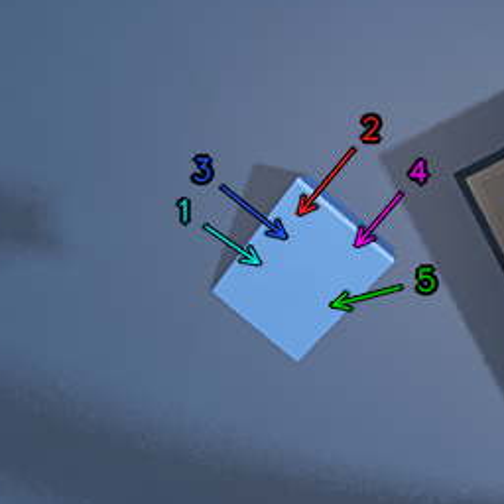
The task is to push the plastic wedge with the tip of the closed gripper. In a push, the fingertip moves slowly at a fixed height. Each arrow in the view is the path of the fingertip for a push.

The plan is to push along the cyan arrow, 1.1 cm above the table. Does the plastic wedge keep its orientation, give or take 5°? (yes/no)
no
